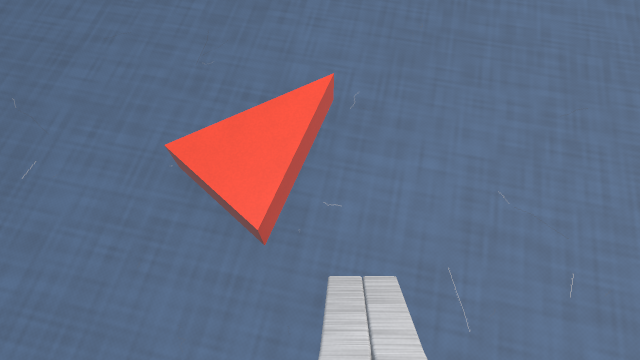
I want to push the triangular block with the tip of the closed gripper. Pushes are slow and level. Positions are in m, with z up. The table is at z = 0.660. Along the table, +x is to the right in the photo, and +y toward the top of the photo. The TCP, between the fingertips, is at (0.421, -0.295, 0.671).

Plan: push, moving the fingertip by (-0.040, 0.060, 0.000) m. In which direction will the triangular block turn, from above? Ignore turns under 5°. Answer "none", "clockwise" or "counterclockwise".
clockwise
